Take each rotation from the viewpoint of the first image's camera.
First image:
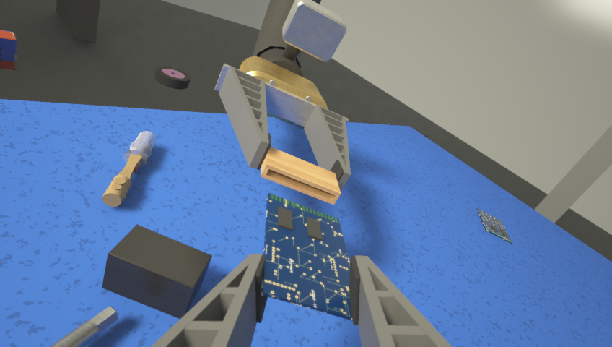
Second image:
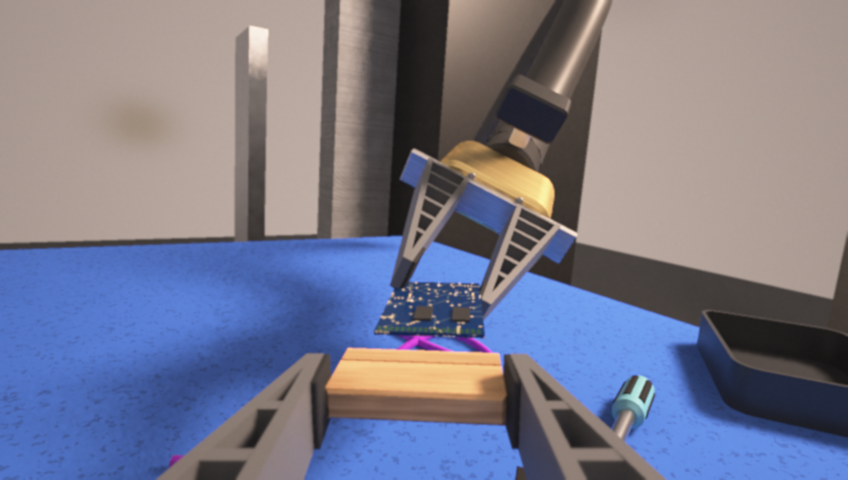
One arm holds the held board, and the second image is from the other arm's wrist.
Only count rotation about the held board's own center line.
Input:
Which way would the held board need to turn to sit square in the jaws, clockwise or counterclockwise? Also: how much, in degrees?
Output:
Counterclockwise, 27 degrees
